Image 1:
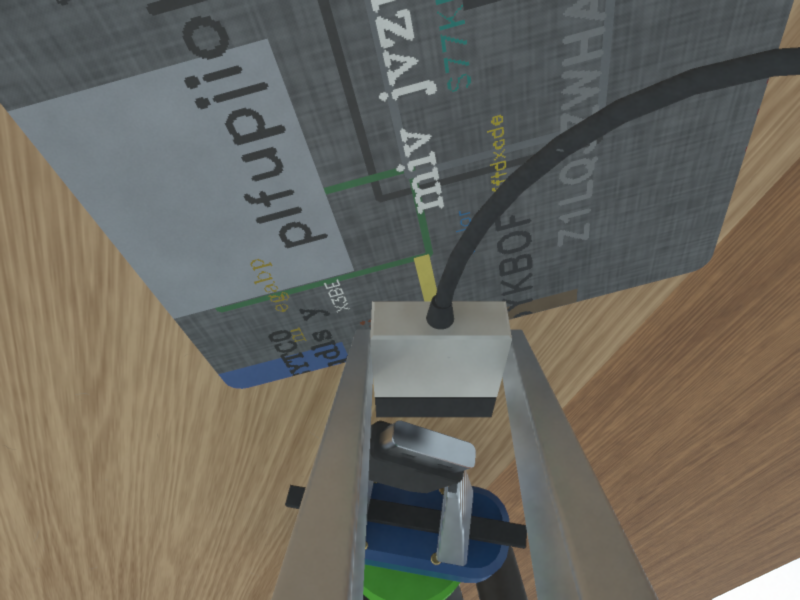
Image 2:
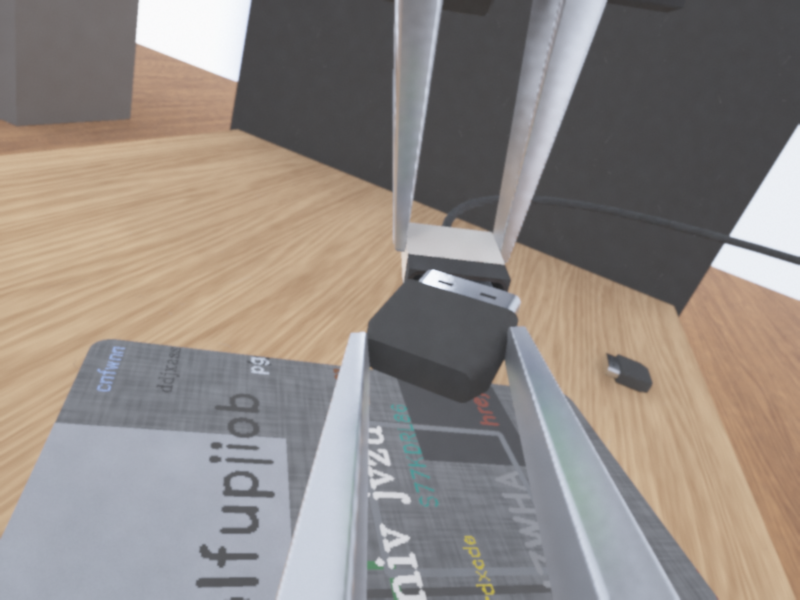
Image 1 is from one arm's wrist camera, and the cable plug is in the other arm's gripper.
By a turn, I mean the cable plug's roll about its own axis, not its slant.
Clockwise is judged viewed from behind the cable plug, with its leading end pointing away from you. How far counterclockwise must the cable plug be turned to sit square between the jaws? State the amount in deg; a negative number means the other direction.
3

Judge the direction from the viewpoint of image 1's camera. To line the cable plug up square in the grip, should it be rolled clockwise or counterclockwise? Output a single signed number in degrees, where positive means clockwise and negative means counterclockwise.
3
